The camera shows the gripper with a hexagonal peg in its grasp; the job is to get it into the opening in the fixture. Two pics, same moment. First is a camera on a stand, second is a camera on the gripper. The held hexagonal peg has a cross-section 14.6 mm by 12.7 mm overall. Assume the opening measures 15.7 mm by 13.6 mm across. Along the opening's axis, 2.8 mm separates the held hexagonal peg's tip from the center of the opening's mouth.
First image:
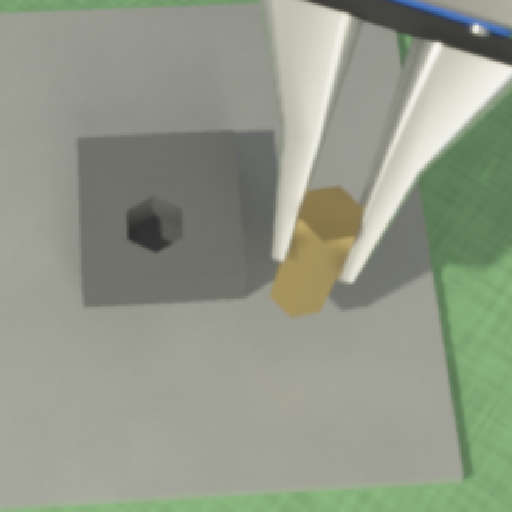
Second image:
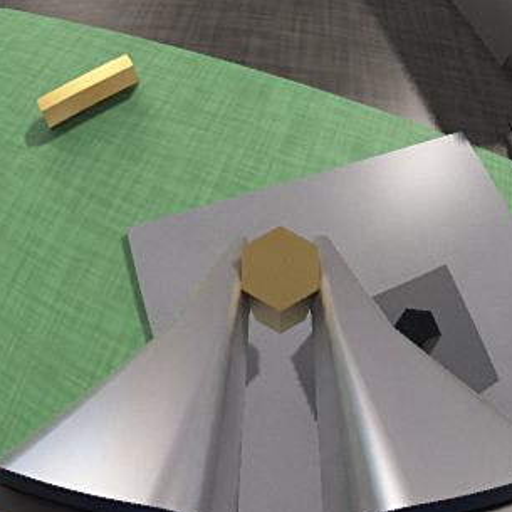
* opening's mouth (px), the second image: [417, 332]
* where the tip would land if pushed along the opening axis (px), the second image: [279, 308]
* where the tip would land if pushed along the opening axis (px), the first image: [297, 295]
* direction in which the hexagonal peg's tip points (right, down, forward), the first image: [-0.13, 0.52, 0.85]
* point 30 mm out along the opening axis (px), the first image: [154, 166]
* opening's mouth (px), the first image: [154, 224]
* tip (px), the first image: [298, 290]
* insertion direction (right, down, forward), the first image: [-0.03, 0.51, 0.86]
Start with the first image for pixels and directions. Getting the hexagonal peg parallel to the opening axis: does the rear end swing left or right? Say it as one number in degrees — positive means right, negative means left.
-6
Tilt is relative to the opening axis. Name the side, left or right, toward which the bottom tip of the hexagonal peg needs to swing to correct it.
right
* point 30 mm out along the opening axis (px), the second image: [471, 310]
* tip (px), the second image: [280, 306]
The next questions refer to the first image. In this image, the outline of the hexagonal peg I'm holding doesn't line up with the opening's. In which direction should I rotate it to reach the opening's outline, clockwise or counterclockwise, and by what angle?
Counterclockwise, 20°.
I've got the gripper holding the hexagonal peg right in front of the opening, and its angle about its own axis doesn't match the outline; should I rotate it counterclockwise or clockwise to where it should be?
Rotate it 20° counterclockwise.
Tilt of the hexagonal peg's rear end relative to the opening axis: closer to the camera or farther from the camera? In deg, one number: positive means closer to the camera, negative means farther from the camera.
-1
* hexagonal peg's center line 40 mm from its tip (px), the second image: [280, 268]
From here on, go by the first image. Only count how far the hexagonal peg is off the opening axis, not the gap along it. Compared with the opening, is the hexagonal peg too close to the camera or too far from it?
Too close
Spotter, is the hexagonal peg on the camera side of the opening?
Yes
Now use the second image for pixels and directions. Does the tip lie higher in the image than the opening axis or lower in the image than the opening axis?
higher
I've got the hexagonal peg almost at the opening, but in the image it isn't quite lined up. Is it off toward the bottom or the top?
top
